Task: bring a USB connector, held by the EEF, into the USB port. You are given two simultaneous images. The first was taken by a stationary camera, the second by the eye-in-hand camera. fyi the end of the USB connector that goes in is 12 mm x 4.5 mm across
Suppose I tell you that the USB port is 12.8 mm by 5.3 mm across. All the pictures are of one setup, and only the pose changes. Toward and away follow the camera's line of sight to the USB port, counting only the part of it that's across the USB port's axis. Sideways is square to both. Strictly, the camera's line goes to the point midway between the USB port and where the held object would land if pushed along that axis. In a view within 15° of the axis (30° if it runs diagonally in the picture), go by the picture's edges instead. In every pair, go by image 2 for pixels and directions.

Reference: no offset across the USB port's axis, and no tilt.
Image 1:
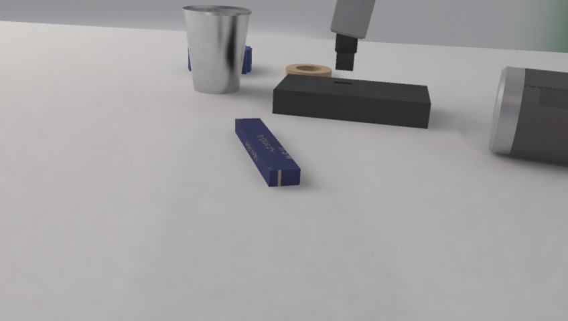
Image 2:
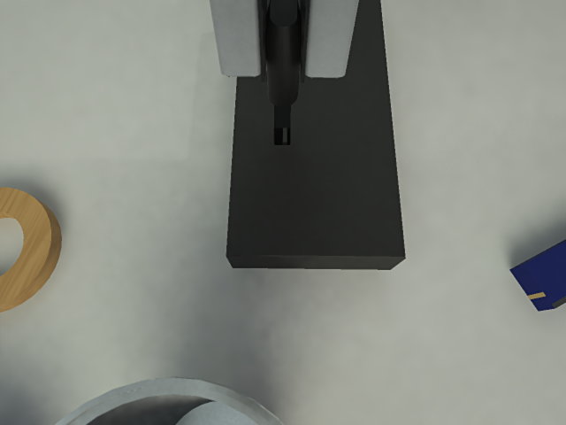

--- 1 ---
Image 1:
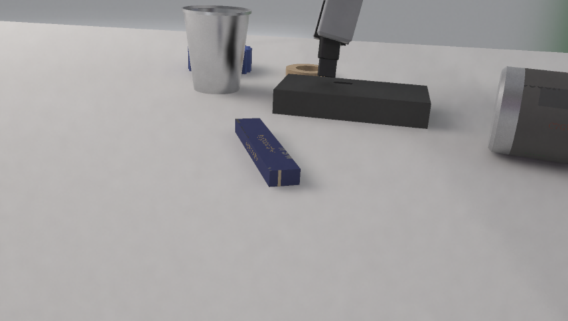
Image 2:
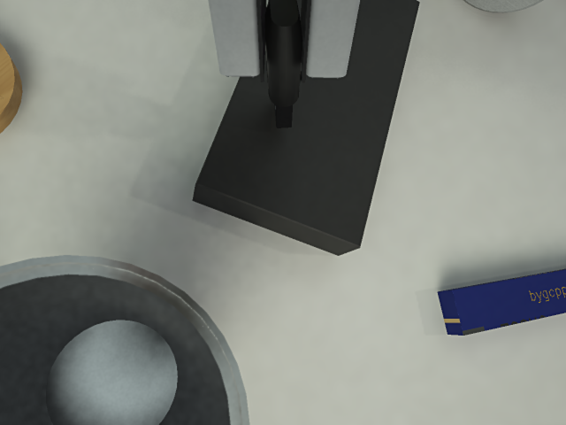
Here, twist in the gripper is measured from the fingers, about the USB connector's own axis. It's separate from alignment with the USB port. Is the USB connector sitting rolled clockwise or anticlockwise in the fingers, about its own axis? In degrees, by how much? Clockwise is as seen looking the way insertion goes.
anticlockwise, 5 deg
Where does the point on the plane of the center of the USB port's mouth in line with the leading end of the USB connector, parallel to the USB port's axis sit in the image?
[279, 116]

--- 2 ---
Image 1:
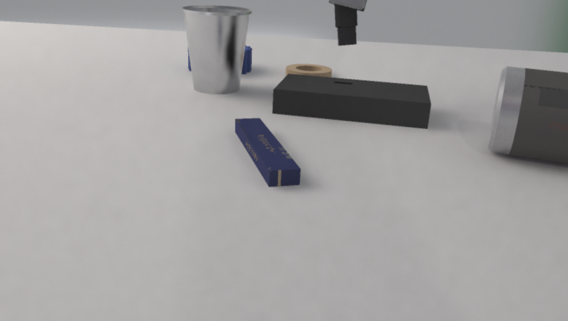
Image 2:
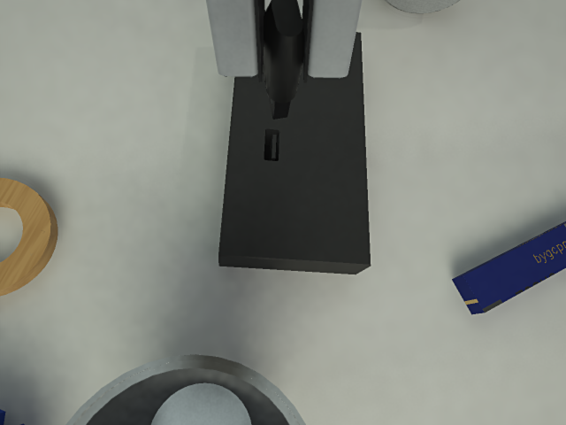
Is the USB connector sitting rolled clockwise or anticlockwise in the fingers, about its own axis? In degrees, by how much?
anticlockwise, 12 deg
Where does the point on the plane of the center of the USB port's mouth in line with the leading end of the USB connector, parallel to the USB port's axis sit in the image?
[267, 143]

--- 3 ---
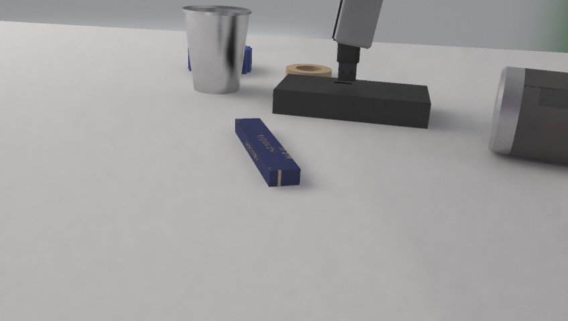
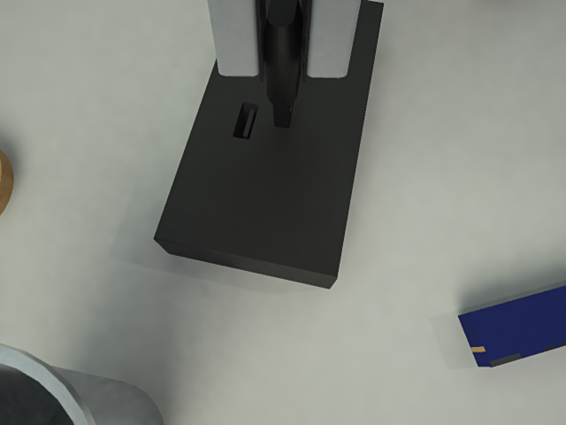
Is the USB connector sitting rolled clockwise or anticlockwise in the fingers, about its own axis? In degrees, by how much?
clockwise, 8 deg
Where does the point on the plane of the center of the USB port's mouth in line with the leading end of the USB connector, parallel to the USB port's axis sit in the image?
[284, 119]
